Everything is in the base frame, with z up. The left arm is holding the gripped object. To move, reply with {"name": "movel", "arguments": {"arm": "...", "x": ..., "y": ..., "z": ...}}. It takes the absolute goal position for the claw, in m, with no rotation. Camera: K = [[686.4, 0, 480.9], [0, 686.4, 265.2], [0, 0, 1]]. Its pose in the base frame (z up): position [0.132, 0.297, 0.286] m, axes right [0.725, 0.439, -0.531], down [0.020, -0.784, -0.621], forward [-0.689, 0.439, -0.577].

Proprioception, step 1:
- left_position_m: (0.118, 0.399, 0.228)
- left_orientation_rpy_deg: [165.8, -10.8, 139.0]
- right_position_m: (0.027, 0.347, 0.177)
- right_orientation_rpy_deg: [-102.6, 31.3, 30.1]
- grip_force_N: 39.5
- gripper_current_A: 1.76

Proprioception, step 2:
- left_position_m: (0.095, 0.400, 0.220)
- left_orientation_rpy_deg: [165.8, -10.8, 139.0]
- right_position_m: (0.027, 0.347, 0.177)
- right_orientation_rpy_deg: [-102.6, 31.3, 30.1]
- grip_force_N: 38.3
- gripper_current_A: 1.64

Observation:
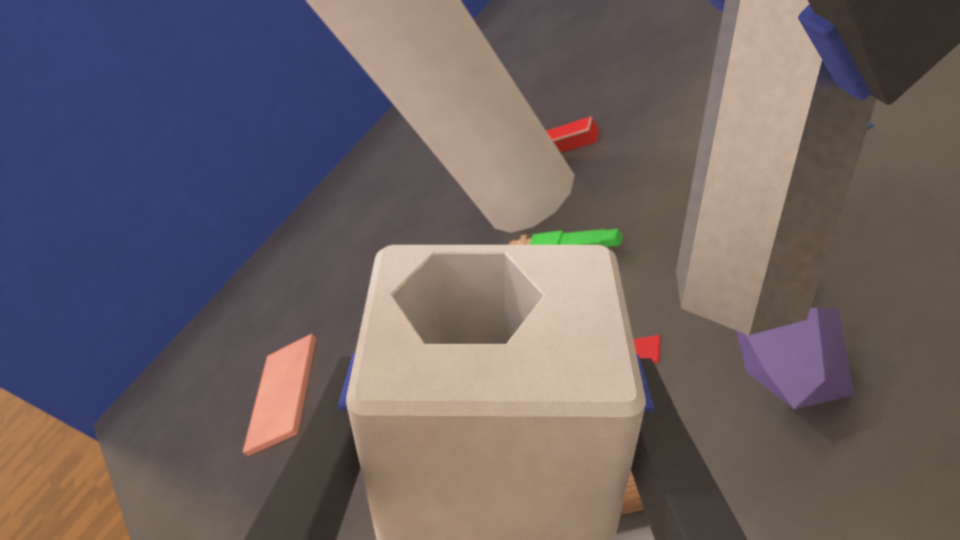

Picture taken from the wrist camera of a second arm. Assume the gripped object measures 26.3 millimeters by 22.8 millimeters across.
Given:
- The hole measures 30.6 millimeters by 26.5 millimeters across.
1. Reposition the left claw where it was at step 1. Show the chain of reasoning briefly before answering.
Now at (0.095, 0.400, 0.220)
Move by (0.023, -0.001, 0.008)
x: 0.095 + 0.023 = 0.118
y: 0.400 - 0.001 = 0.399
z: 0.220 + 0.008 = 0.228
So: {"name": "movel", "arguments": {"arm": "left", "x": 0.118, "y": 0.399, "z": 0.228}}
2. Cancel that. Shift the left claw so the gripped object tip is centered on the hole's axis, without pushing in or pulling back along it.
{"name": "movel", "arguments": {"arm": "left", "x": 0.055, "y": 0.379, "z": 0.248}}
